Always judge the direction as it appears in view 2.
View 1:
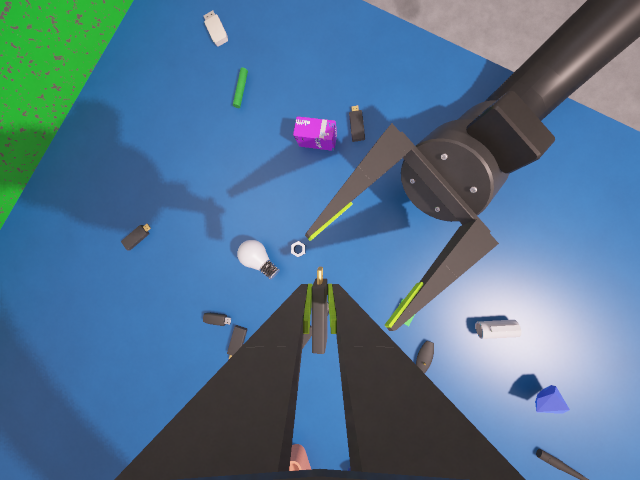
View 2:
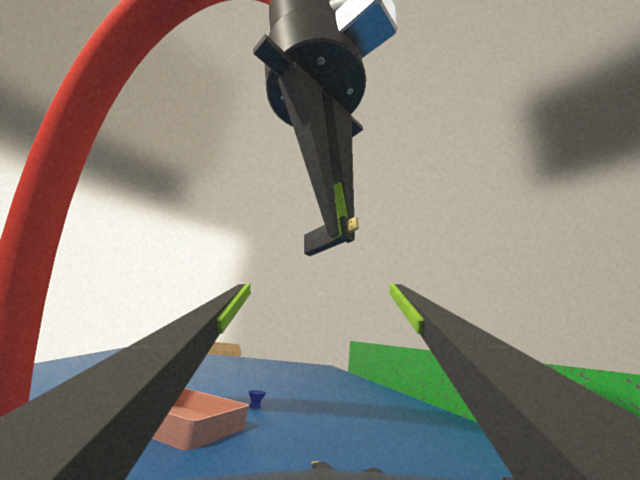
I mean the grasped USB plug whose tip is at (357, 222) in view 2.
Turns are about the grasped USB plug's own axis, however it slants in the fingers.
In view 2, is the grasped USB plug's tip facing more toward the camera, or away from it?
Toward
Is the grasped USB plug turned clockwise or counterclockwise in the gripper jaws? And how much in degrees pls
Clockwise, 7°
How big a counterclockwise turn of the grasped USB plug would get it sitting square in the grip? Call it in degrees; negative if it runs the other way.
+7
